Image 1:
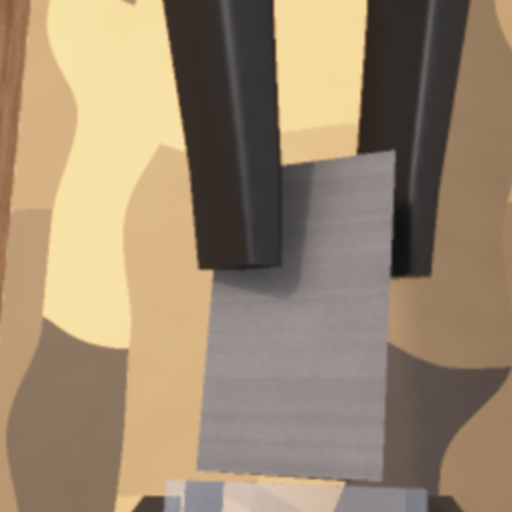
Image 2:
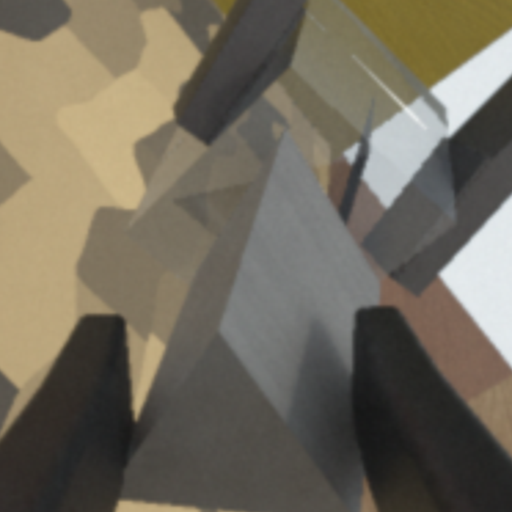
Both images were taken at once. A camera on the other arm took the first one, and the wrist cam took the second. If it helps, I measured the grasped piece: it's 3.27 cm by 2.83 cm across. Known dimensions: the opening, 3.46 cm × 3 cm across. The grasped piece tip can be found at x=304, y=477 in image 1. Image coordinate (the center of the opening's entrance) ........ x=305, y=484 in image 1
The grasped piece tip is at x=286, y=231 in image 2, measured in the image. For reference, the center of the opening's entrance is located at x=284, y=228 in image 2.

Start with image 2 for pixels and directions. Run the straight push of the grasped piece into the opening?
Not yet. Roll the grasped piece 44° clockwise, as seen from its back end. Then slide it straight in.

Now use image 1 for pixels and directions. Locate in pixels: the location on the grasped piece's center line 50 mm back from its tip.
x=320, y=208

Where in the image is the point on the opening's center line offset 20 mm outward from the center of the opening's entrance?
x=309, y=372

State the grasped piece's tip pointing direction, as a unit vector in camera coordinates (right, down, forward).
[-0.06, 0.98, -0.17]

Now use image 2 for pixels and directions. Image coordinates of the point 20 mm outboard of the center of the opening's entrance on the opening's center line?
x=269, y=295

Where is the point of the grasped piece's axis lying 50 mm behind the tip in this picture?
x=233, y=431

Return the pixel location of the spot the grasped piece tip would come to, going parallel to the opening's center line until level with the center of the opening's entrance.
x=287, y=227

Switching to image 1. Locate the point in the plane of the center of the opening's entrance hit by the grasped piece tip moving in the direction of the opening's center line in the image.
x=304, y=484
